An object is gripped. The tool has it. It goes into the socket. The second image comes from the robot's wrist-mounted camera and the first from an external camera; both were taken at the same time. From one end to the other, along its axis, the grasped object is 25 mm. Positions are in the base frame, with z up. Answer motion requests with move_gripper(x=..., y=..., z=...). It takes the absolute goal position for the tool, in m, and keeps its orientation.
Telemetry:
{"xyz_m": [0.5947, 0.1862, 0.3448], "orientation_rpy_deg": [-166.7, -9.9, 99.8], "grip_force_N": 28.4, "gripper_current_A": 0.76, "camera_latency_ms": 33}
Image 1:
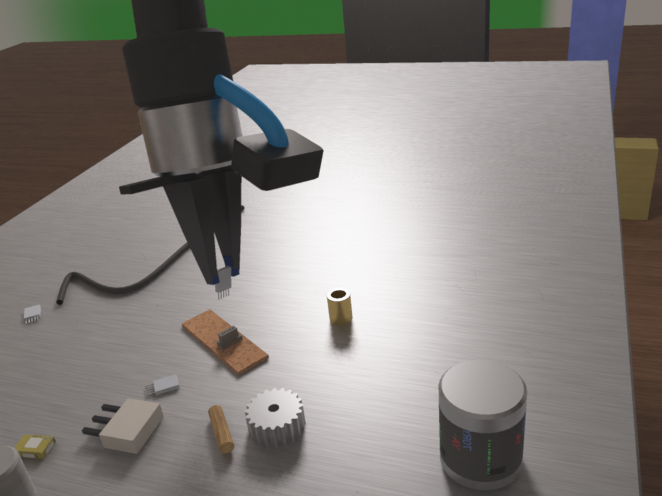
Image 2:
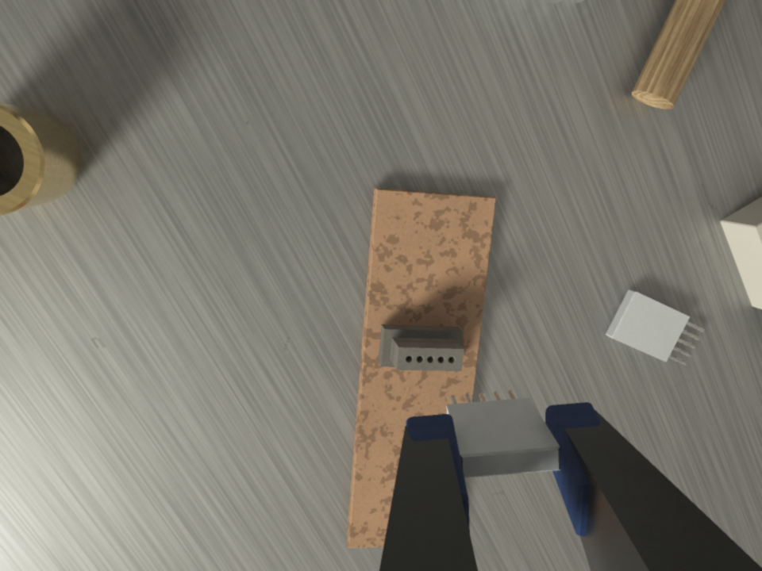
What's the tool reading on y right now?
0.1862

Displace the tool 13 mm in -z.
move_gripper(x=0.5947, y=0.1862, z=0.3318)
